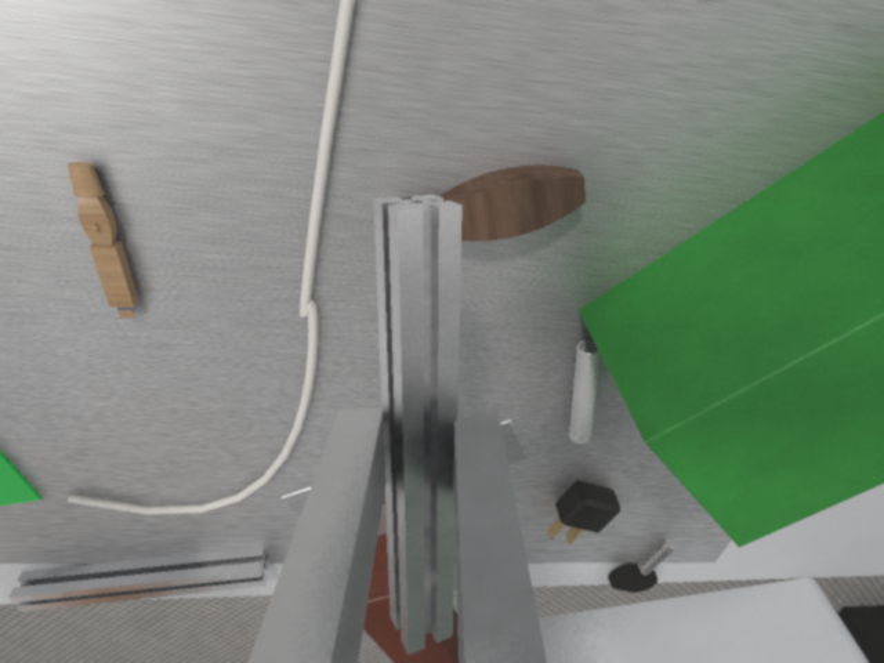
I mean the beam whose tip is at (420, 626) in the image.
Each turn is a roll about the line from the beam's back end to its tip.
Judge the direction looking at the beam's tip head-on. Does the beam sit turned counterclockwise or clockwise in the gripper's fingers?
Clockwise
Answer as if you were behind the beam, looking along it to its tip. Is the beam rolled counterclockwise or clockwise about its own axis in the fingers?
Counterclockwise
